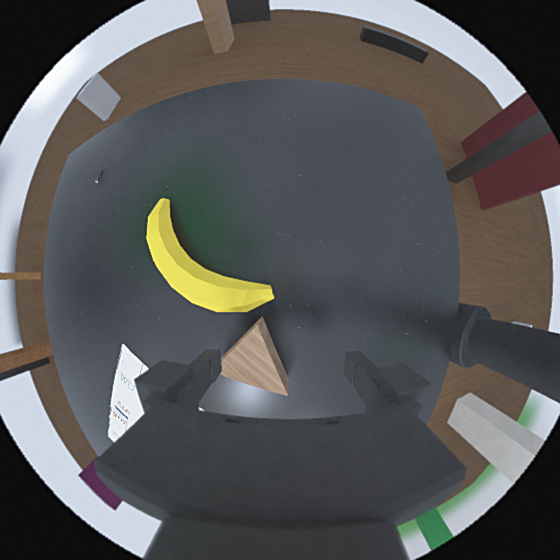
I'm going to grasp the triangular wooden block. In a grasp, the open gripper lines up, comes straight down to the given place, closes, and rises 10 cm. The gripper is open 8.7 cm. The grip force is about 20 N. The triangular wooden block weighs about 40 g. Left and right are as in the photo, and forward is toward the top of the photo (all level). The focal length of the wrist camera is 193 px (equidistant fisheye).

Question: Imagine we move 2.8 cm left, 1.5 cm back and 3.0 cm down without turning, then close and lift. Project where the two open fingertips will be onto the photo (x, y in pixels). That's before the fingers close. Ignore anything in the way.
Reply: [204, 359] and [301, 365]

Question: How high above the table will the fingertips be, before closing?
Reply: 2.6 cm

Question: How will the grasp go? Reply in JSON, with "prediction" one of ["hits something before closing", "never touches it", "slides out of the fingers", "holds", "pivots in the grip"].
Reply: {"prediction": "holds"}
